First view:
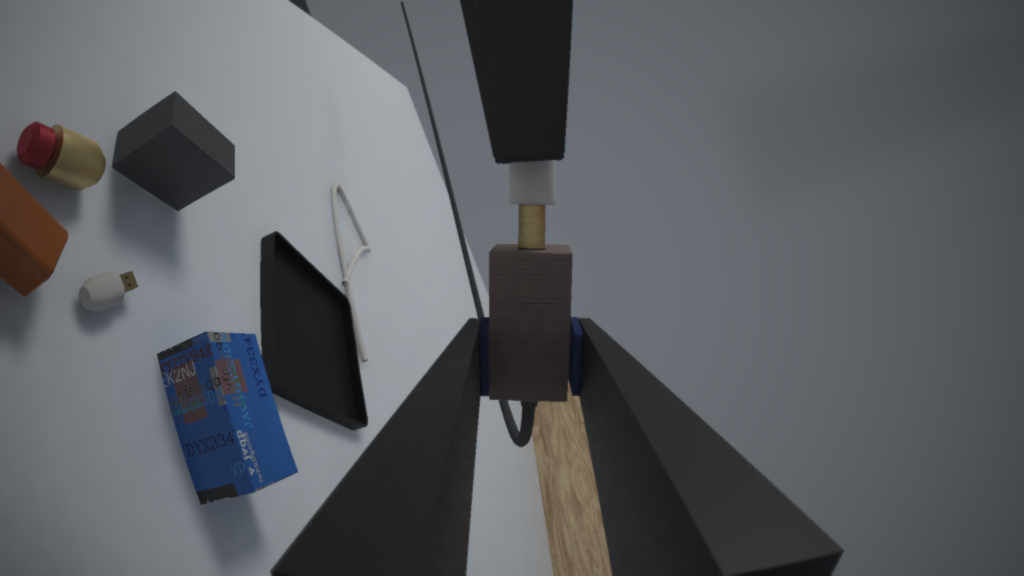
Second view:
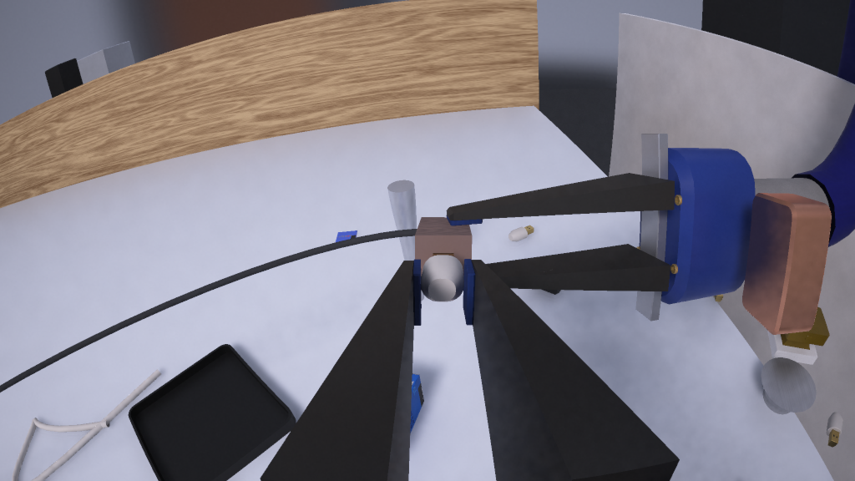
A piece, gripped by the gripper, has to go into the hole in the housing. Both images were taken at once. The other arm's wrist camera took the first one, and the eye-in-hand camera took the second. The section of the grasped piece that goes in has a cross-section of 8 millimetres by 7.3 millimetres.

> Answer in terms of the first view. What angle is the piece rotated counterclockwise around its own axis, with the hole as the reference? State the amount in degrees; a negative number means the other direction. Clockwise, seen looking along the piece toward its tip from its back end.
0
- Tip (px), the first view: x=531, y=247
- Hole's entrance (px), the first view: x=531, y=248
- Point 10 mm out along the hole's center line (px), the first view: x=532, y=212
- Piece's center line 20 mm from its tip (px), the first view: x=532, y=175
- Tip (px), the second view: x=443, y=262
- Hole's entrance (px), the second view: x=443, y=262
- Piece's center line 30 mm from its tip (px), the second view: x=442, y=287
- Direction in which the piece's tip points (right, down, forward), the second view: [0.05, -0.22, 0.97]
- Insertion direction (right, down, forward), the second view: [0.05, -0.23, 0.97]
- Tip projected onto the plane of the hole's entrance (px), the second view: x=443, y=262
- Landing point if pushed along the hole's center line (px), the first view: x=531, y=248
